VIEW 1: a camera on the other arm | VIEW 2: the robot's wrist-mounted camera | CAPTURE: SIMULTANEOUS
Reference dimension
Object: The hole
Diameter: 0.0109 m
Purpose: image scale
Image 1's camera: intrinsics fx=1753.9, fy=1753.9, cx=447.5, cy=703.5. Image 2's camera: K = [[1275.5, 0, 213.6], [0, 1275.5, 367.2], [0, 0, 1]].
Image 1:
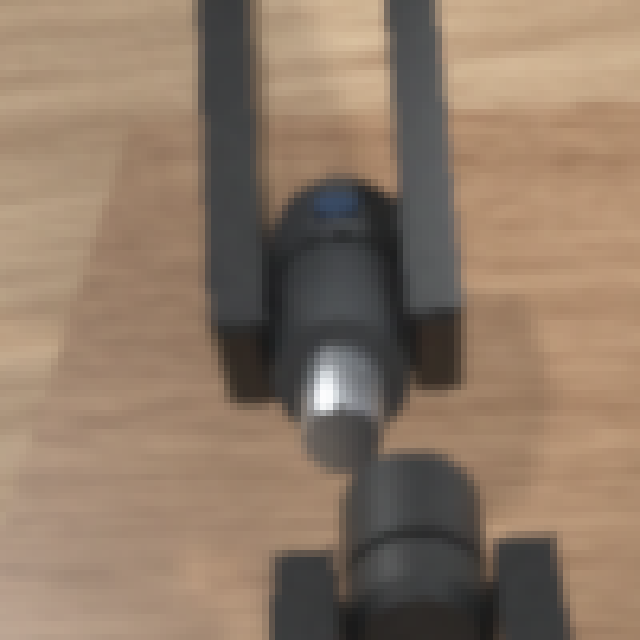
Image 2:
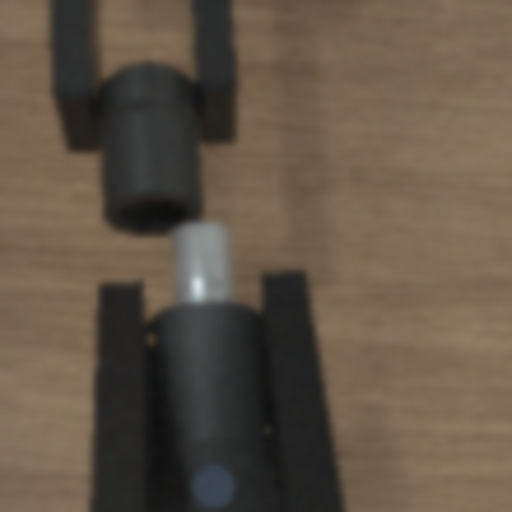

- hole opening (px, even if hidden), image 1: (410, 507)
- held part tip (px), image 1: (342, 439)
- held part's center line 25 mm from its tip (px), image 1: (342, 333)
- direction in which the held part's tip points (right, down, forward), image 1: [0.05, 0.64, -0.77]
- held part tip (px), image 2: (201, 234)
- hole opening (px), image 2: (153, 216)
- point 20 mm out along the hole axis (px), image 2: (160, 336)
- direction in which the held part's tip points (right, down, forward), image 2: [-0.05, -0.96, 0.28]
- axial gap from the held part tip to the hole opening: 6.2 mm
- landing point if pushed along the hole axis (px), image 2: (198, 197)
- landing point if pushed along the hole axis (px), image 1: (343, 471)
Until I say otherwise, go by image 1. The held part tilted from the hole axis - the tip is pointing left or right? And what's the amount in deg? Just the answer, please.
1° left
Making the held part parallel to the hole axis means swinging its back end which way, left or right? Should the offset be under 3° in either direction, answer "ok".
ok
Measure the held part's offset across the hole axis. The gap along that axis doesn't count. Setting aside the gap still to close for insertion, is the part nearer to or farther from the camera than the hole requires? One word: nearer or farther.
nearer
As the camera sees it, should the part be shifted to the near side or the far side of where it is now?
the far side
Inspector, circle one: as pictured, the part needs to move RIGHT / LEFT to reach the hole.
Right
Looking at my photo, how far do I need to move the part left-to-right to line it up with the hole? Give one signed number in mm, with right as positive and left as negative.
+7.3 mm
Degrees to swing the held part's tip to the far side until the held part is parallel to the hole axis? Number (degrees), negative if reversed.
3
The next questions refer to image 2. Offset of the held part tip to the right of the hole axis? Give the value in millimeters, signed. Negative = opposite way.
7.0
